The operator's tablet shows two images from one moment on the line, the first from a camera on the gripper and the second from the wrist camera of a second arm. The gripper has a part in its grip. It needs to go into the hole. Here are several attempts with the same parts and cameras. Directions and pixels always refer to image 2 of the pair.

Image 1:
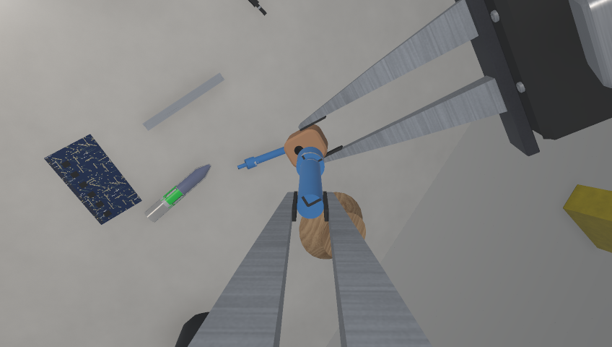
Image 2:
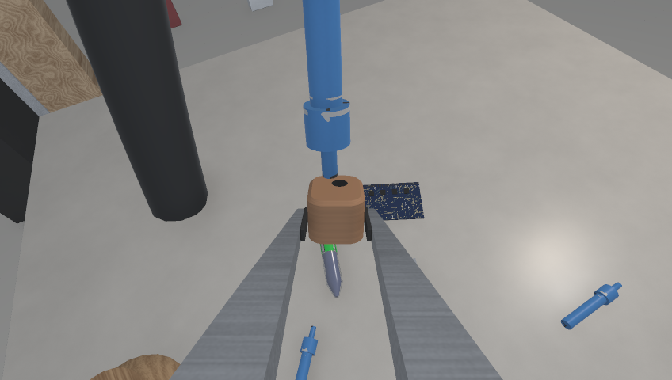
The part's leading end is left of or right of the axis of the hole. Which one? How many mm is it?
3 mm left
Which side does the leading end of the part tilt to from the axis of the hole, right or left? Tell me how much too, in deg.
2° right
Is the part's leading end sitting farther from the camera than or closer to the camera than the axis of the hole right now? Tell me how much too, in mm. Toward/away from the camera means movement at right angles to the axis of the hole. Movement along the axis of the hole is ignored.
6 mm closer
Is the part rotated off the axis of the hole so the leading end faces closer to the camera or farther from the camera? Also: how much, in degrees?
4° farther
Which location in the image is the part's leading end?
(329, 175)
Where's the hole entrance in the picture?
(339, 183)
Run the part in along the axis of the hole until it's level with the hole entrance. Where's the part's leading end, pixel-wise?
(330, 190)

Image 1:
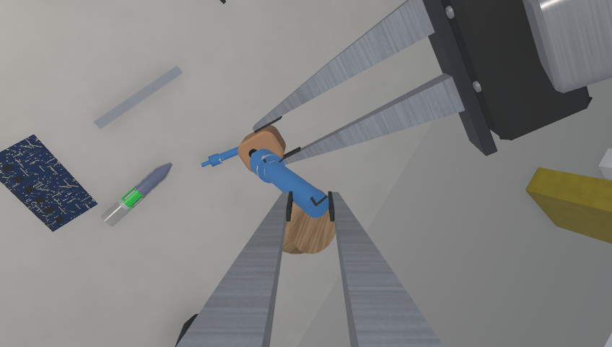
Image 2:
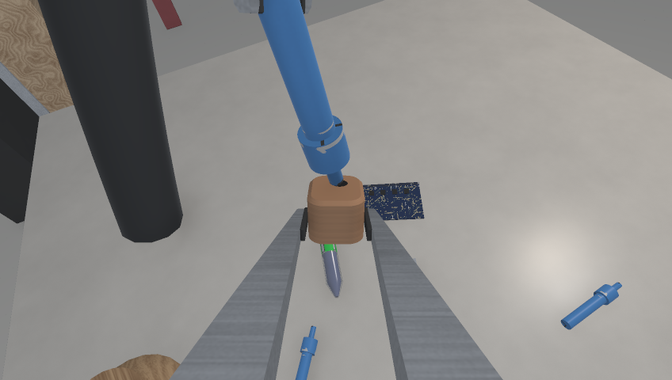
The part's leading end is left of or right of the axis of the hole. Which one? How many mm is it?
1 mm left
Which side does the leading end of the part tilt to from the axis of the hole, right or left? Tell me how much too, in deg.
12° right
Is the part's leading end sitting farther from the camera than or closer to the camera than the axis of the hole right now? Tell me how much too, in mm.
0 mm
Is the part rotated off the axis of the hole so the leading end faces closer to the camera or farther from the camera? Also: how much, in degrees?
26° farther
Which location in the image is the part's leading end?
(336, 180)
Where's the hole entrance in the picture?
(339, 183)
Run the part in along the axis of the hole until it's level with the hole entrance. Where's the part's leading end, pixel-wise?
(336, 183)

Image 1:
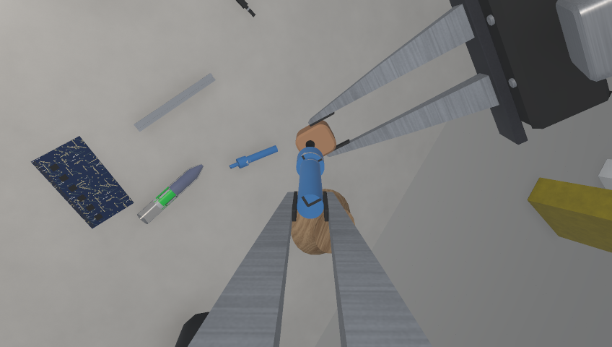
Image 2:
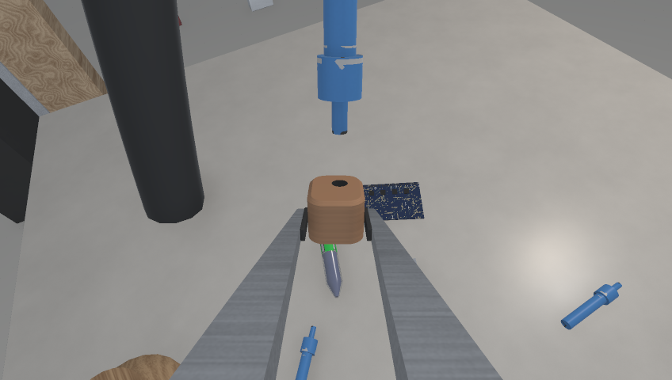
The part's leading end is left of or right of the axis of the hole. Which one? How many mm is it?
0 mm
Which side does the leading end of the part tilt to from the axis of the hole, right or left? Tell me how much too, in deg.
0°
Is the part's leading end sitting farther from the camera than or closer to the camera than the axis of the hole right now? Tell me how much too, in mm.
0 mm
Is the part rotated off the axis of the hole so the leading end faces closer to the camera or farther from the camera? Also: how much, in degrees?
0°
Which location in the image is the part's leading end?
(339, 132)
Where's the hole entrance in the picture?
(339, 183)
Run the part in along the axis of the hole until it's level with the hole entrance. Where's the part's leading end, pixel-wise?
(339, 183)
